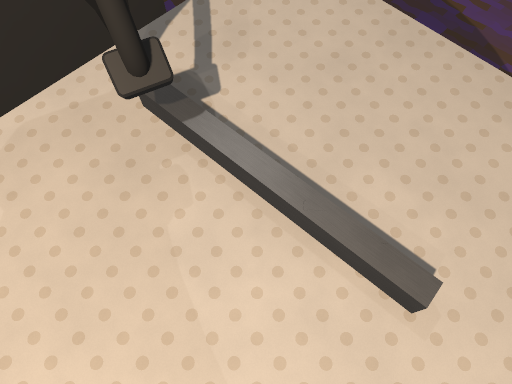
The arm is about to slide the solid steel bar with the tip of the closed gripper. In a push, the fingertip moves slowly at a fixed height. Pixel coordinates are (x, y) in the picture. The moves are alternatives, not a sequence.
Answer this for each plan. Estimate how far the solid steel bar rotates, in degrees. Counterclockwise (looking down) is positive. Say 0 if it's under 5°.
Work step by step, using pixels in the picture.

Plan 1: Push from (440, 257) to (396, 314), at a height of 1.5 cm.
Center of mass: (268, 179)
Looking along the push, its line passes 11.9 cm left of the center of mass.
Pushing on the left turns it clockwise.
Answer: -12

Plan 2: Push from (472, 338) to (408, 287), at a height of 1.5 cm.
Center of mass: (268, 179)
The line of the push goes through the center of mass.
That leaves almost no lever to turn it.
Answer: 0

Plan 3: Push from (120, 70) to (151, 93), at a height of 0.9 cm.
Center of mass: (268, 179)
The line of the push goes through the center of mass.
That leaves almost no lever to turn it.
Answer: 0

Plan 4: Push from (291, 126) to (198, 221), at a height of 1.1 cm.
Center of mass: (268, 179)
Looking along the push, its line passes 1.6 cm right of the center of mass.
Pushing on the right turns it counterclockwise.
Answer: 31

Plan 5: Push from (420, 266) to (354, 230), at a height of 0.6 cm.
Center of mass: (268, 179)
The line of the push goes through the center of mass.
That leaves almost no lever to turn it.
Answer: 0
